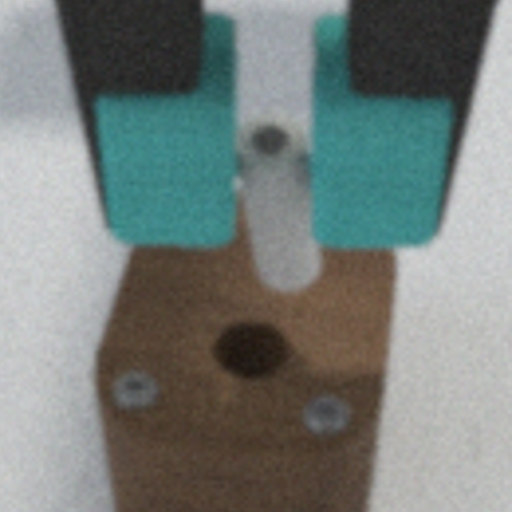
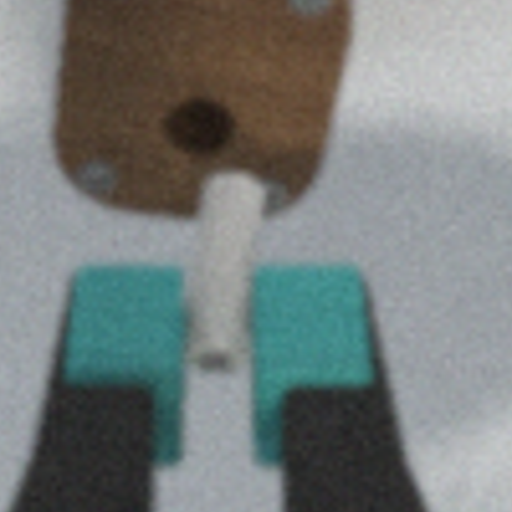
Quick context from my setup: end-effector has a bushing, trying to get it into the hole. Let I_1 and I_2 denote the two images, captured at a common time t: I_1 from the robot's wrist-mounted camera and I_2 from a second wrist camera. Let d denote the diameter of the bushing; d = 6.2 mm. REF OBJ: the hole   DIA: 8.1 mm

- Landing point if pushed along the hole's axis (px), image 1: (286, 343)
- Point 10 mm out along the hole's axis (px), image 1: (251, 282)
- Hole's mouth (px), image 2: (199, 127)
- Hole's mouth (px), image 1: (251, 349)
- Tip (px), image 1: (288, 263)
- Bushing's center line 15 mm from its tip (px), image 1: (274, 174)

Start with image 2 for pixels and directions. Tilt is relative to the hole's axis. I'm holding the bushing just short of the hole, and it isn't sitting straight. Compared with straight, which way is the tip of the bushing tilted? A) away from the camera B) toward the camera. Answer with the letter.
B
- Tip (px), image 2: (233, 191)
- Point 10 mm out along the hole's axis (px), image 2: (198, 185)

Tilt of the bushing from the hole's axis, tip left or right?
Right
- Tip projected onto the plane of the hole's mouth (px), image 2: (232, 120)

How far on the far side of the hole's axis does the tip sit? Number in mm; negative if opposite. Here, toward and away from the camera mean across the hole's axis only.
-0.9

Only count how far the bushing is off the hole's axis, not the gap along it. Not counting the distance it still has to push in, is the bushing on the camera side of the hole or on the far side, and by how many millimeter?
On the camera side, 0.9 mm.
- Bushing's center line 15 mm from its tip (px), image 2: (219, 315)

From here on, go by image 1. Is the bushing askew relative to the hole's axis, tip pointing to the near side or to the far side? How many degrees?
Far side, 14°

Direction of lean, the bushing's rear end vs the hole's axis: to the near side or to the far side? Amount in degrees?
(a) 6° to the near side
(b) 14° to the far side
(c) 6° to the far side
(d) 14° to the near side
d
